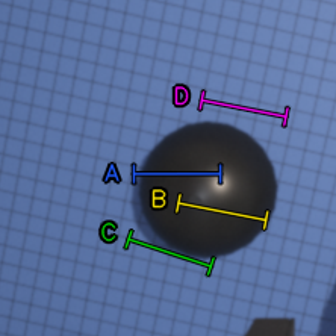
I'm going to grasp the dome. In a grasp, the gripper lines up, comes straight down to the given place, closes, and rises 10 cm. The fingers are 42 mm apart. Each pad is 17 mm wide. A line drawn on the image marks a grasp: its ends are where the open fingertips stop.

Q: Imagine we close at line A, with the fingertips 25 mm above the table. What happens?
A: A finger hits the dome on the way in.
